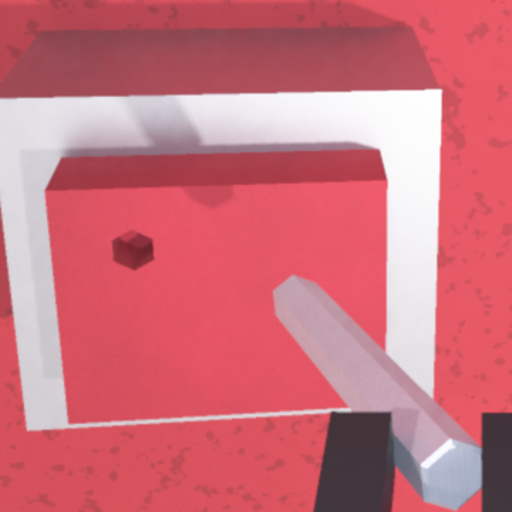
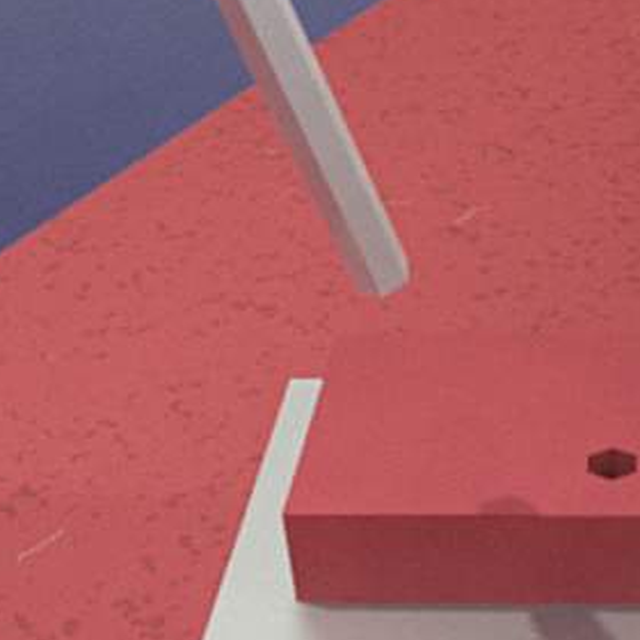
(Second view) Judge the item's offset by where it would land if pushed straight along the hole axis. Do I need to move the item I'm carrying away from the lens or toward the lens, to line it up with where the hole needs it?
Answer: I need to move it away from the lens.

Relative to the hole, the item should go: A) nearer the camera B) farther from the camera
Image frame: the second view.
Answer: B

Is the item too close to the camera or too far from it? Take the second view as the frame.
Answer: Too close

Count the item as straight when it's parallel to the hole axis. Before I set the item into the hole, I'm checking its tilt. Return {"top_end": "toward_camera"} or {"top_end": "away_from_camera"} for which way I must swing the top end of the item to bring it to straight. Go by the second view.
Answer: {"top_end": "away_from_camera"}

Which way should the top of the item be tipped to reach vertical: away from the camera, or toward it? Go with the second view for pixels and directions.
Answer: away

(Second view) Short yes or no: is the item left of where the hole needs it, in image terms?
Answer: Yes

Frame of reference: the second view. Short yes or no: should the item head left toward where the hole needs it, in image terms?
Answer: No

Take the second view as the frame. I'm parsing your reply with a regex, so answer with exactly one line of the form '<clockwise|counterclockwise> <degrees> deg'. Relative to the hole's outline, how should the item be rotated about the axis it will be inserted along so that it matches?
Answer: clockwise 3 deg

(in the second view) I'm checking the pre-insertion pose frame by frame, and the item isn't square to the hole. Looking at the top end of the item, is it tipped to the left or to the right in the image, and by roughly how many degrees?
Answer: To the left, about 14°
